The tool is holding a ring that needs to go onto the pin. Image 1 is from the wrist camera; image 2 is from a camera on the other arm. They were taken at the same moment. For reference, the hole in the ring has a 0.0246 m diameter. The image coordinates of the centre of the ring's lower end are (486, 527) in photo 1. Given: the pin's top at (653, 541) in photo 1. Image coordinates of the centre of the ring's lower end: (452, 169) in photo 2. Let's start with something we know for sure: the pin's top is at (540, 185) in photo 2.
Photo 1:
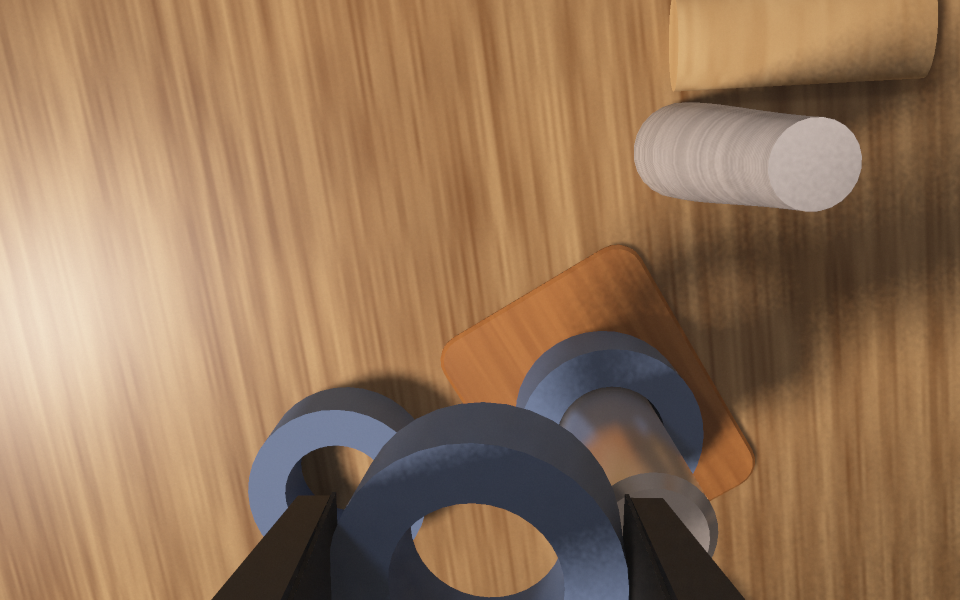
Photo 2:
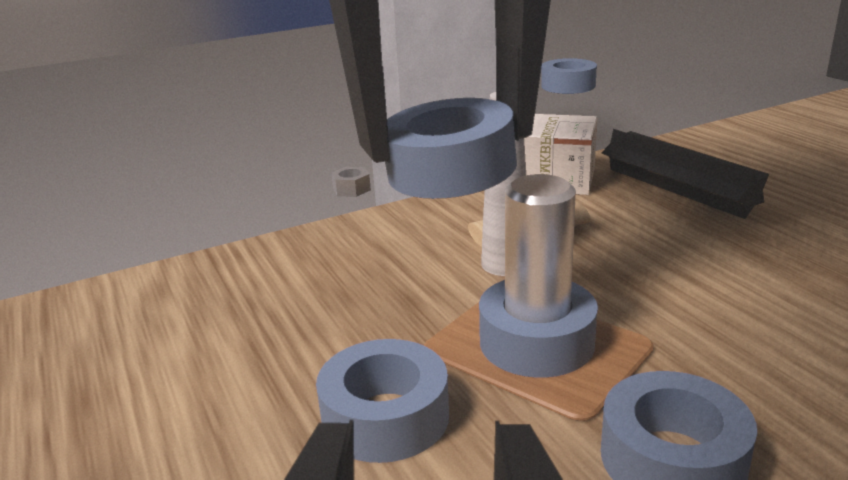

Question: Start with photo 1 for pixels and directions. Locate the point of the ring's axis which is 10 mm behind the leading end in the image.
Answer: (480, 560)

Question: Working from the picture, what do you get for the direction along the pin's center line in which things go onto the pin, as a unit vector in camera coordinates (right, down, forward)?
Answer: [0.00, -0.21, 0.98]

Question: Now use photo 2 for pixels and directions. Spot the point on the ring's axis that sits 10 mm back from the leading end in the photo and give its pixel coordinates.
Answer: (448, 141)

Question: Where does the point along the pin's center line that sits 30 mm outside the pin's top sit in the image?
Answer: (542, 96)

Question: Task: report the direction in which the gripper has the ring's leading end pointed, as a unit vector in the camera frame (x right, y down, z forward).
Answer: [0.14, 0.87, 0.48]

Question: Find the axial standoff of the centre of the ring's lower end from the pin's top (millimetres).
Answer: 8.0 mm

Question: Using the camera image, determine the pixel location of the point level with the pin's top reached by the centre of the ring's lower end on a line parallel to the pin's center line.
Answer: (452, 192)

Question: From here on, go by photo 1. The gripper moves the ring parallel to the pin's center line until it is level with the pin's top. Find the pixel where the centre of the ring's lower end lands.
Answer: (486, 504)

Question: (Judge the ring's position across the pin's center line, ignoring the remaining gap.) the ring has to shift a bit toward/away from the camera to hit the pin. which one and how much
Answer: away, 12.9 mm

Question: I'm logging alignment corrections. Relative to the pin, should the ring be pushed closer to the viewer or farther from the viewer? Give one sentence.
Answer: It should be pushed farther from the viewer.

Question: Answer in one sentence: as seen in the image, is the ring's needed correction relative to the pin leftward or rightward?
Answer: Its needed correction is rightward.

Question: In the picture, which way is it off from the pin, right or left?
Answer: left

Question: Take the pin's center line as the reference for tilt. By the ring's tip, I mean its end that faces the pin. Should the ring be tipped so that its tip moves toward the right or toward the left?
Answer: Its tip should move toward the left.

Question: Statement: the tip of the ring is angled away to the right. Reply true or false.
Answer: true

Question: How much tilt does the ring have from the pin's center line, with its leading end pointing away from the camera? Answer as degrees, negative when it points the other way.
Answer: 1

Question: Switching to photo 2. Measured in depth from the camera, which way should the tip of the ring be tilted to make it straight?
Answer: Toward the camera

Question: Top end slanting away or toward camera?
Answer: toward
